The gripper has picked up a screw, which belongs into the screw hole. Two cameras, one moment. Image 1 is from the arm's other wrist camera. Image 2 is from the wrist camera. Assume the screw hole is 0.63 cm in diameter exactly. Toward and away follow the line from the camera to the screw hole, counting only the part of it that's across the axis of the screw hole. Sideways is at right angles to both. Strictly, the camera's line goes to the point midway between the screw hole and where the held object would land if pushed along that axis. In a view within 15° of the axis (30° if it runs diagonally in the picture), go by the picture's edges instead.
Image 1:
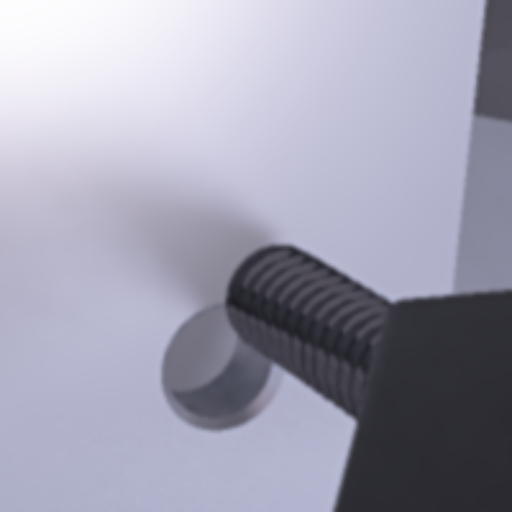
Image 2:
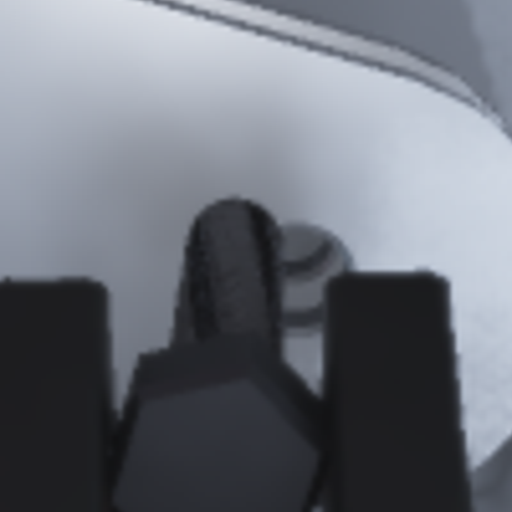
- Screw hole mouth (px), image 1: [225, 367]
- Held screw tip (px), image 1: [274, 296]
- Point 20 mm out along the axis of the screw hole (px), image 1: [413, 506]
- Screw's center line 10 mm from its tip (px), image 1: [362, 352]
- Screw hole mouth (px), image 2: [297, 280]
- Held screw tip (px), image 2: [235, 243]
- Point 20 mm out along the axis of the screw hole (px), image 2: [311, 362]
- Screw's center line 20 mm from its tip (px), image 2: [228, 330]
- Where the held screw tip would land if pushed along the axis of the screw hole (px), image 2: [234, 236]
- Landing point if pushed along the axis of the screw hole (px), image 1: [257, 284]
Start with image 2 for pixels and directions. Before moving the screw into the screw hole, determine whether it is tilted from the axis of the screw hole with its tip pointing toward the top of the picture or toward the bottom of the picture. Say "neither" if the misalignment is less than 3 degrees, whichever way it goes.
neither
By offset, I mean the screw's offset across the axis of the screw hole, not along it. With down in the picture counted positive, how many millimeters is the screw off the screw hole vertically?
-2.8 mm
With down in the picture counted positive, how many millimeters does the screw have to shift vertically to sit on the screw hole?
2.8 mm
